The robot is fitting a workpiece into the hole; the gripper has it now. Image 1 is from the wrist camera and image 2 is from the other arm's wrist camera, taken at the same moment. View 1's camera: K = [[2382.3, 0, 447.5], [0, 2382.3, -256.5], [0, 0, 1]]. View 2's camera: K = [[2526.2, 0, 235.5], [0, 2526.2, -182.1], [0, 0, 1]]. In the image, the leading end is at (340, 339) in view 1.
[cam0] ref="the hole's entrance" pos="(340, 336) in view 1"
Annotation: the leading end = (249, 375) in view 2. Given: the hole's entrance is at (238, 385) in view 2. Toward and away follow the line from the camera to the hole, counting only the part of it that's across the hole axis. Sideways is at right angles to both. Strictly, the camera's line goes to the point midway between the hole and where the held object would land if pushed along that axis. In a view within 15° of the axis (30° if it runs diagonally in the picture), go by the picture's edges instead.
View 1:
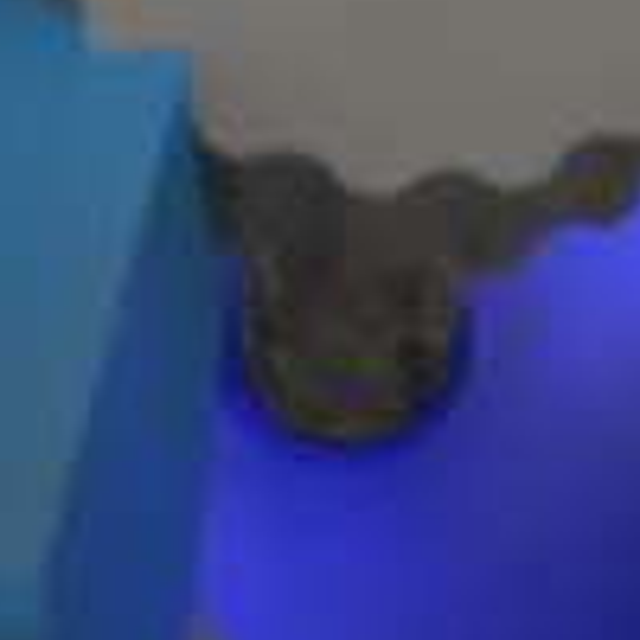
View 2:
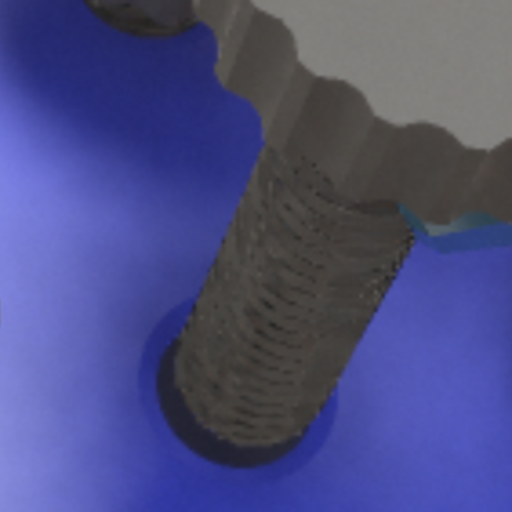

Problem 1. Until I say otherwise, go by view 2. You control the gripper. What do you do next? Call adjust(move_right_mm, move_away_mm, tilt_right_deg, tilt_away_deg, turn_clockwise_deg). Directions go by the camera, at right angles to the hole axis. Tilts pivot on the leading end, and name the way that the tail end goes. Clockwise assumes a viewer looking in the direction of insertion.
adjust(-0.4, -0.7, 1, -2, 0)
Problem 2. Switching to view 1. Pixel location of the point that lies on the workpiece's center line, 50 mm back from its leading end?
(377, 68)
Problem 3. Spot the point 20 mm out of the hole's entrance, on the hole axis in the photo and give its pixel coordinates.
(342, 242)
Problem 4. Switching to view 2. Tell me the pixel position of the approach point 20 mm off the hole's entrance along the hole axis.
(285, 303)
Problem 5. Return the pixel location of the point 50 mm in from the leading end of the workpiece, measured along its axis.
(374, 123)
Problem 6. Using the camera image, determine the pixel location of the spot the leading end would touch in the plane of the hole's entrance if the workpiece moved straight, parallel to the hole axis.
(246, 381)
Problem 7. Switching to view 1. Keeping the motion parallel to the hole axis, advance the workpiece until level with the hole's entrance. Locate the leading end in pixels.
(340, 347)
